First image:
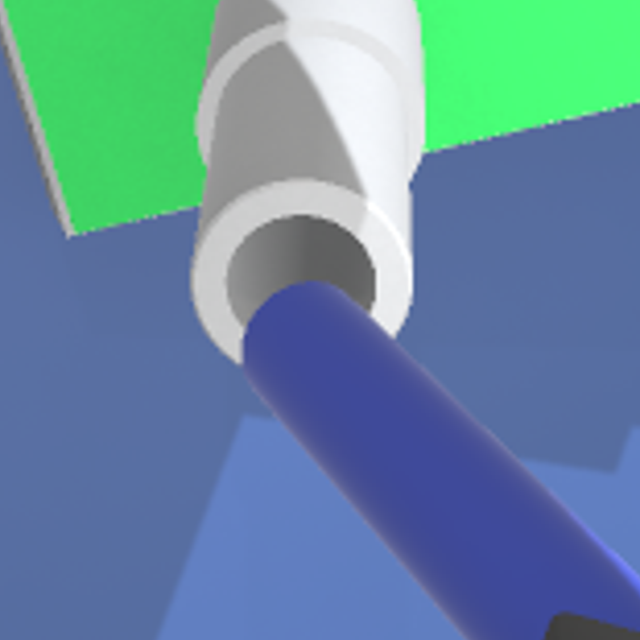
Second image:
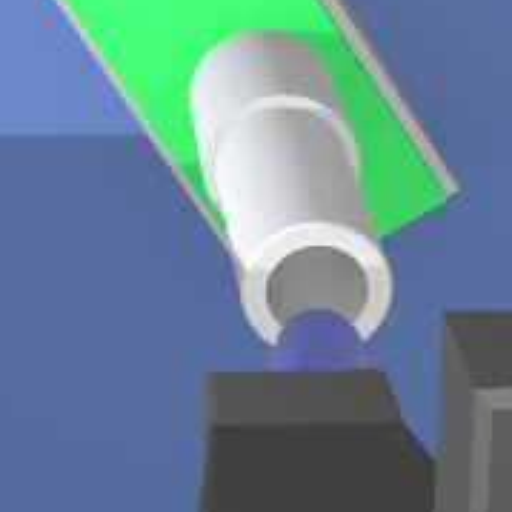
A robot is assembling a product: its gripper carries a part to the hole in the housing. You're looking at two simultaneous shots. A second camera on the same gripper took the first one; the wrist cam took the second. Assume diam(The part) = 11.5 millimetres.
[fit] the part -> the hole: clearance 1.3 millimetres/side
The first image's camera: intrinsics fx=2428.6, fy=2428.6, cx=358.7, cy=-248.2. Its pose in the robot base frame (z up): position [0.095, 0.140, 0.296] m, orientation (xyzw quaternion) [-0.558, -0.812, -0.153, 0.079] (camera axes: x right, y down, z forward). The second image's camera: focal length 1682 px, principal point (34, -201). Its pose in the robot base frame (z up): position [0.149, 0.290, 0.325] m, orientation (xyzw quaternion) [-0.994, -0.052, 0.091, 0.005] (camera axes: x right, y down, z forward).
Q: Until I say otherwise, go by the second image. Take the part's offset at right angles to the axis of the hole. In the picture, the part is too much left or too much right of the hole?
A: Too much left

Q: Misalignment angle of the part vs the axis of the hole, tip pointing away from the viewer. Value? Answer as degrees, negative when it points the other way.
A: 22

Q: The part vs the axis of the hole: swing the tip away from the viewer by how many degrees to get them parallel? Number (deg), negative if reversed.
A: -22

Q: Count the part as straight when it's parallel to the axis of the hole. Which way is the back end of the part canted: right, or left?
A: It's canted left.

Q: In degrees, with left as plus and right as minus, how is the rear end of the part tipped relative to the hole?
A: +5°

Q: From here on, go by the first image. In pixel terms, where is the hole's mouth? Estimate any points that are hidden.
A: (301, 284)

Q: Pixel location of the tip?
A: (303, 344)

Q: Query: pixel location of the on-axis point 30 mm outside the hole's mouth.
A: (290, 455)

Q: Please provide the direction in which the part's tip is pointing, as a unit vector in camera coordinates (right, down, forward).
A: [-0.37, -0.15, 0.91]

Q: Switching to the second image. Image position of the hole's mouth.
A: (317, 291)

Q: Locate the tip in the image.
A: (319, 354)

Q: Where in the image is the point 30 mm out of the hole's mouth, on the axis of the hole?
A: (355, 426)

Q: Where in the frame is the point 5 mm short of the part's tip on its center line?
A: (318, 363)

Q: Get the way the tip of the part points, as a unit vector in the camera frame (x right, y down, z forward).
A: [0.20, 0.09, 0.97]

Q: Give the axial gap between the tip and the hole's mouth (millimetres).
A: 15.0 mm

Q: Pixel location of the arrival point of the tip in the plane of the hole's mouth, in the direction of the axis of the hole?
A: (302, 291)

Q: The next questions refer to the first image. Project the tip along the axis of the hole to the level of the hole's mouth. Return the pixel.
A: (307, 266)

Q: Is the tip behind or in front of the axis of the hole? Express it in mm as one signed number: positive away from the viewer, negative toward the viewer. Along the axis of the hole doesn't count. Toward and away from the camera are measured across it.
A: -1.9

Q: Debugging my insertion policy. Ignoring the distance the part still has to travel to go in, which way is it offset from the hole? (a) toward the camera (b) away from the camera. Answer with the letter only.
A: a

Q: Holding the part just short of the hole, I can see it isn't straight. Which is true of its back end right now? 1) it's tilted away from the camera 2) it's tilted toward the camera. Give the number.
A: 2

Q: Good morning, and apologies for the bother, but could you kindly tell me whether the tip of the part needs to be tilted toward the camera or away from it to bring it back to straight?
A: Toward
